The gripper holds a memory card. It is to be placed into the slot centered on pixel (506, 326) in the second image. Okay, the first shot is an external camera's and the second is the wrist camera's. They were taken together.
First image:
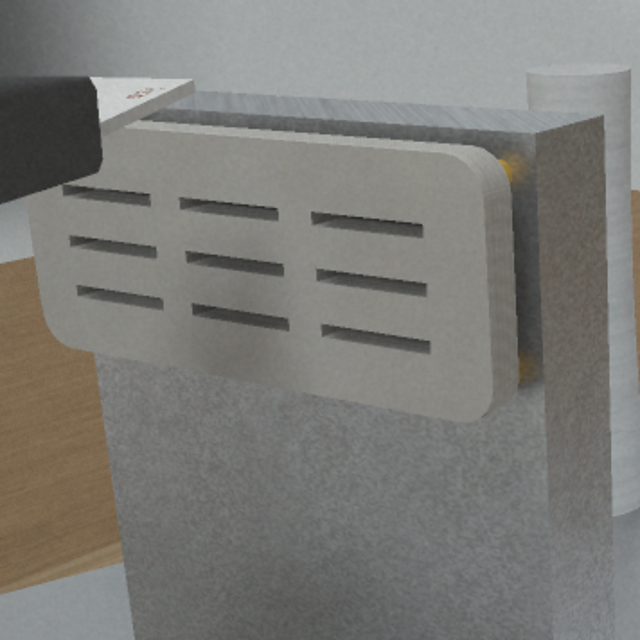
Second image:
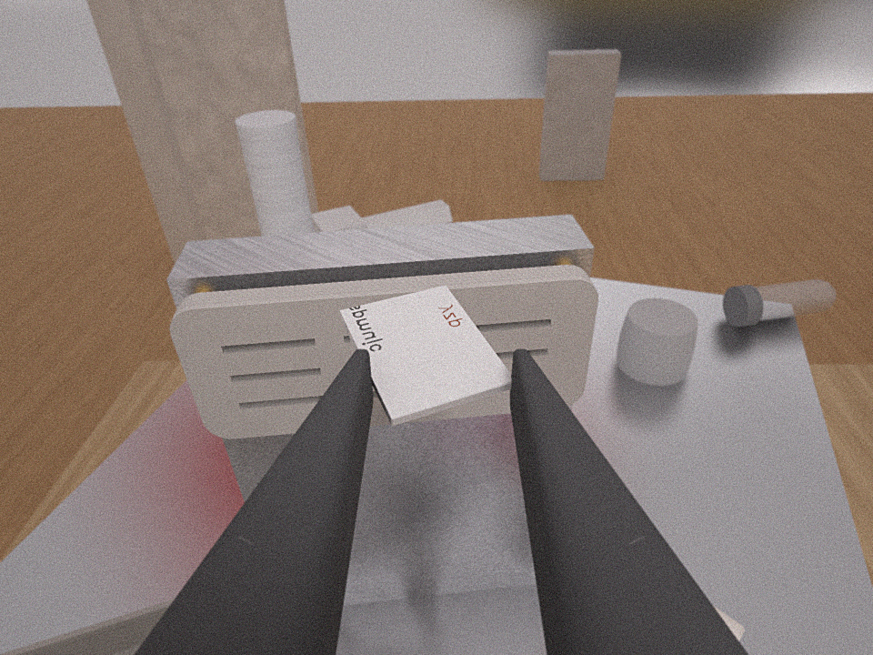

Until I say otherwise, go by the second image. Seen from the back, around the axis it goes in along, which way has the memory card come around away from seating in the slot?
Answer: Clockwise

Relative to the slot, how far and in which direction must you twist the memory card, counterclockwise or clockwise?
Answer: Twist it 2° counterclockwise.

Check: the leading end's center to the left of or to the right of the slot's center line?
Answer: Left

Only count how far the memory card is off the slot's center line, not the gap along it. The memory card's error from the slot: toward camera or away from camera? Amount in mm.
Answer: Toward camera, 29.5 mm.

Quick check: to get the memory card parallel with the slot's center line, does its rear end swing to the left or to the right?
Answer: Left

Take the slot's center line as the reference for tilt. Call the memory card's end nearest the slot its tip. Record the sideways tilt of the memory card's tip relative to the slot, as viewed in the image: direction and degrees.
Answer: Left, 16°

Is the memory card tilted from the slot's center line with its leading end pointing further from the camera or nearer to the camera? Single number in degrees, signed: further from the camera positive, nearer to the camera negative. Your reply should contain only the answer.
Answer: -8
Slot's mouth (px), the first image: (365, 224)
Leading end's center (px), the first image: (128, 84)
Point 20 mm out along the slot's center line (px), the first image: (285, 249)
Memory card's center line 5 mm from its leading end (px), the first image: (112, 91)
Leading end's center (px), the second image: (394, 300)
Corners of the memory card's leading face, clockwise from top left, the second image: (339, 309), (445, 284), (445, 292), (340, 317)
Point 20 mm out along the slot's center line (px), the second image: (522, 373)
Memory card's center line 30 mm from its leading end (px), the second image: (451, 395)
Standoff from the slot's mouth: 21.5 mm
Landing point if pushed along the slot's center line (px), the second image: (390, 253)
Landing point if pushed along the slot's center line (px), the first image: (222, 69)
